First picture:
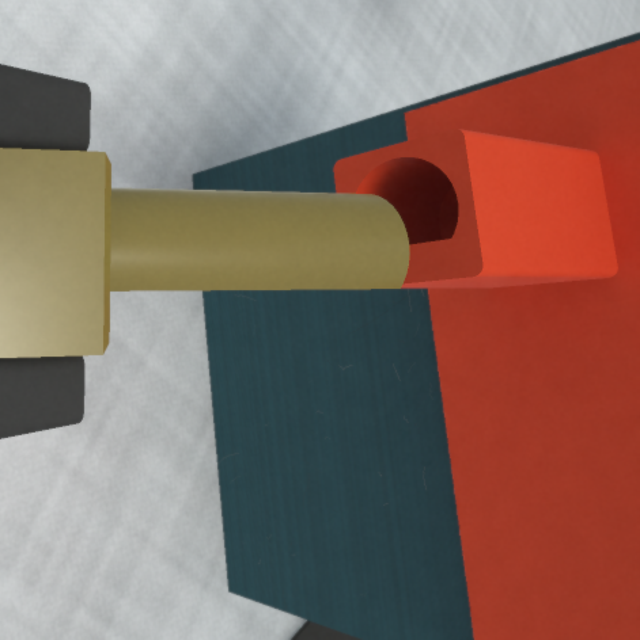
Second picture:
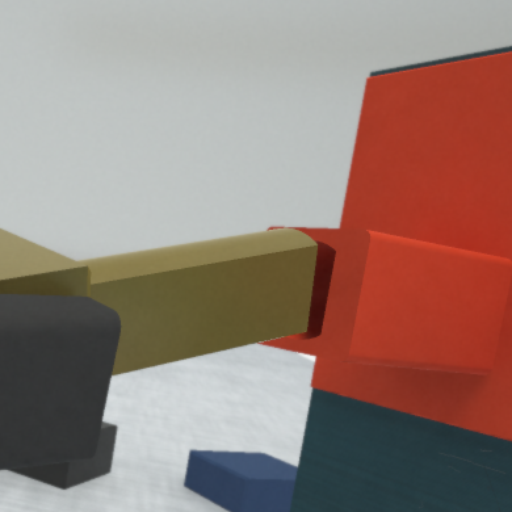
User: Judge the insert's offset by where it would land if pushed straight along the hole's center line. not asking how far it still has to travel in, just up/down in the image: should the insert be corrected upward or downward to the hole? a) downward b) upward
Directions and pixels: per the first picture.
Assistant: b
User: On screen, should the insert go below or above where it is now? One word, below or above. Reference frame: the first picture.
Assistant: above
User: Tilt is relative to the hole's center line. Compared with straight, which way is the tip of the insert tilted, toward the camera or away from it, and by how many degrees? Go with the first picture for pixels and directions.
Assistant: Toward the camera, 15°
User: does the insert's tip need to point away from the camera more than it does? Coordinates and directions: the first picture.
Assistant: yes
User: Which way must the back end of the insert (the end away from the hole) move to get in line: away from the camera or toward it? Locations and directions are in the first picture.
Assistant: Toward it
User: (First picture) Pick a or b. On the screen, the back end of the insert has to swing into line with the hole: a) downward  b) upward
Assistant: b
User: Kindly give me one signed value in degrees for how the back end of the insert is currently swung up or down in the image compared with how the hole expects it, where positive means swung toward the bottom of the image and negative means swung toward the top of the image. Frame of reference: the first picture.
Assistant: +2°
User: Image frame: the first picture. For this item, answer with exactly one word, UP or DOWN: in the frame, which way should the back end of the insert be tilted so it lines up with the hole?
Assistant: UP
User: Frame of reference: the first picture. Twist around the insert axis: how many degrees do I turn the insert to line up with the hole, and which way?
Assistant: 9°, counterclockwise
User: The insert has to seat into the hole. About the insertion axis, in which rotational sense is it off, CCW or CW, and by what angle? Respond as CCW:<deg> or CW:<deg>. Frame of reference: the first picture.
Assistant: CW:9
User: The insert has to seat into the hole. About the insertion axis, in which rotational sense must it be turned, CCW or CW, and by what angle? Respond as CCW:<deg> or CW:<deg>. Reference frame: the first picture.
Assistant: CCW:9
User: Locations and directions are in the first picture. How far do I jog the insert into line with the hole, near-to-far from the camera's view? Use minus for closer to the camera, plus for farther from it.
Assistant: +1.8 mm
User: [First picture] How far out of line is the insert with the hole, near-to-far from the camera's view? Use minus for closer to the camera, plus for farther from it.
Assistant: -1.8 mm
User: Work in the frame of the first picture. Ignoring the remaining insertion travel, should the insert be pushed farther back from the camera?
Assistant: Yes.
